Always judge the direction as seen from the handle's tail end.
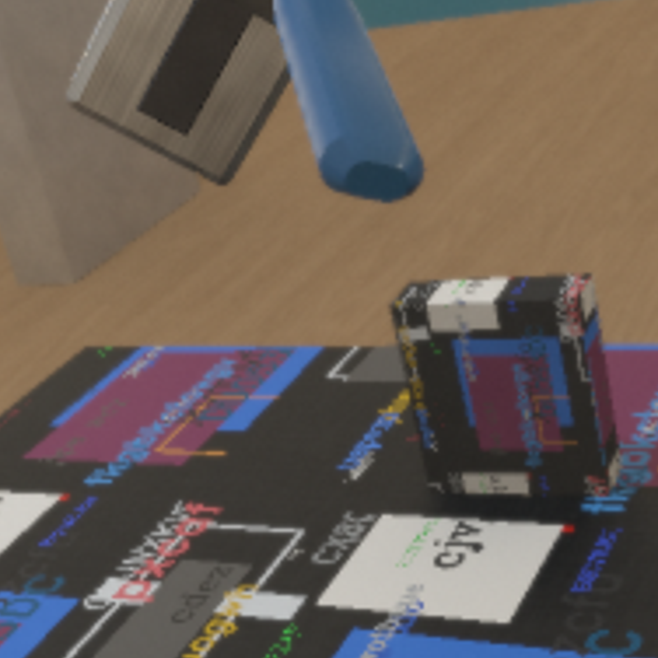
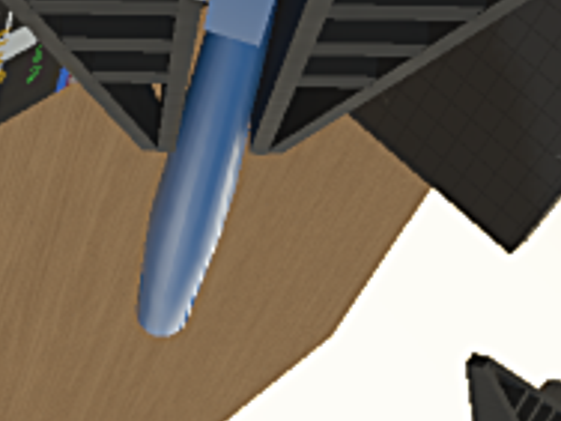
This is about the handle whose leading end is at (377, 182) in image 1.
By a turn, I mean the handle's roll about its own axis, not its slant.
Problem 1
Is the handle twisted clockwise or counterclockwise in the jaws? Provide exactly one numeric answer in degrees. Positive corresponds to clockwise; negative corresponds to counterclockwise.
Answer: 15
